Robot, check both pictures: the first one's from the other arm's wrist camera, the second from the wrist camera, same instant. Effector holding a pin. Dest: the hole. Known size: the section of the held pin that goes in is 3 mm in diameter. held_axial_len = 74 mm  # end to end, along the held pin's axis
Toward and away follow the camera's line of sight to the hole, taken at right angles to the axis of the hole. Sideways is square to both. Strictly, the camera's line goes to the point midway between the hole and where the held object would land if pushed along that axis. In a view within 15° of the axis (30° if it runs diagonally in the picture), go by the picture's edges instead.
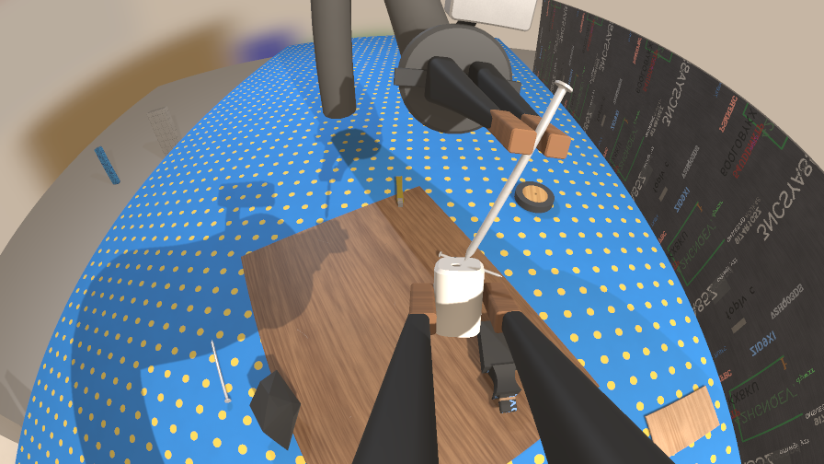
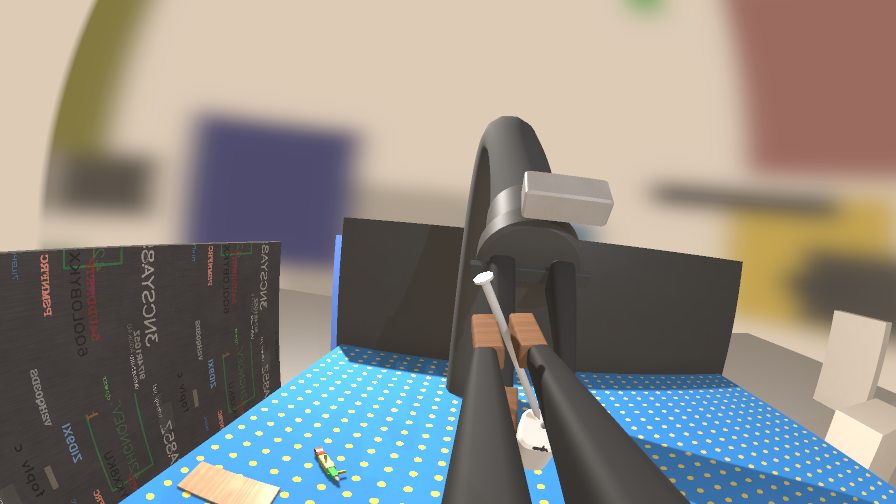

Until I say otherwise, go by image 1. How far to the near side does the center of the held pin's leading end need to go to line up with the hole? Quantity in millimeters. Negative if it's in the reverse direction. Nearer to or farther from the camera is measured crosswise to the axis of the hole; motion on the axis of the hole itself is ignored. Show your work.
Image 1: tip at (464, 261), hole at (456, 264)
Image 2: tip at (539, 419), hole at (544, 425)
Let g be the gap along the axis, d the offset away from image 1's camera, and s the offset to the right in image 1
s ≈ 3.1 mm
In image 1 it looks 1.5 mm out along the axis: 0.95 g + 0.3 d = 1.5
In image 2 it looks 1.3 mm out along the axis: 0.48 g - 0.84 d - 0.26 s = 1.3
Solving: g = 2.0 mm, d = -1.4 mm
So: -1.4
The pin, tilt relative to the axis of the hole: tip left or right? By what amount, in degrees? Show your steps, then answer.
Tip at (464, 261)
50 mm back along its center line: (532, 144)
If it were straight, that would be at (468, 126)
The difference has a component of 62.8 px right
At about 2.83 px/mm, that's 62.8 / 2.83 = 22.2 mm
Its rear end leans asin(22.2 / 50) = 26° that way, so its tip points left
So: Left, 26°
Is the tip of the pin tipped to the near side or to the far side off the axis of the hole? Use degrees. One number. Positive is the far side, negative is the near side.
+10
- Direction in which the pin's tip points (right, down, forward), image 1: [-0.42, 0.81, 0.40]
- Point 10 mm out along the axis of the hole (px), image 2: (550, 415)
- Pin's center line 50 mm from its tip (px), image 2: (505, 333)
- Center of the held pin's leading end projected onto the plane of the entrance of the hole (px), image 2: (538, 421)
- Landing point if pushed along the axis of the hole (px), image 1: (464, 266)
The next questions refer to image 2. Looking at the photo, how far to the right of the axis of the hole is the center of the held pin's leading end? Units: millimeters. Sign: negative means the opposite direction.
-3.3
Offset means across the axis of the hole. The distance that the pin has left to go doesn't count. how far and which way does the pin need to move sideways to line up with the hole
3.3 mm right
